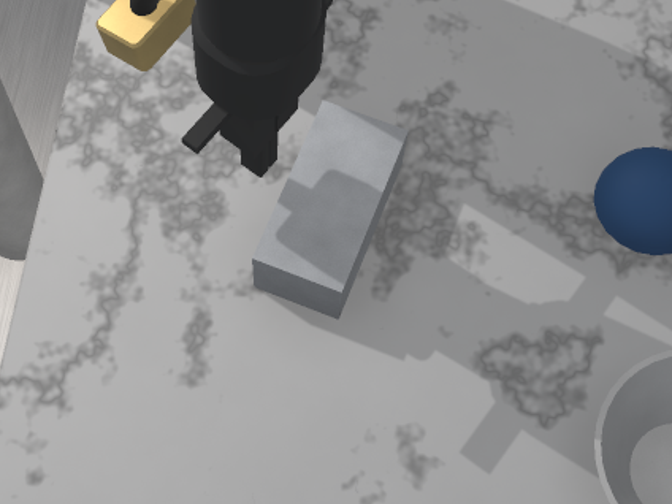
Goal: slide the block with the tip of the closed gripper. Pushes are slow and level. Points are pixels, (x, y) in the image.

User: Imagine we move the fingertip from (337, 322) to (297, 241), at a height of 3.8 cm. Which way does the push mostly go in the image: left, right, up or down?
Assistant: up

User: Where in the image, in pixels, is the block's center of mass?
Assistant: (330, 209)

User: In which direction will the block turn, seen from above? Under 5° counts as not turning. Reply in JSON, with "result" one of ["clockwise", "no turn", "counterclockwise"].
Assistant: {"result": "clockwise"}
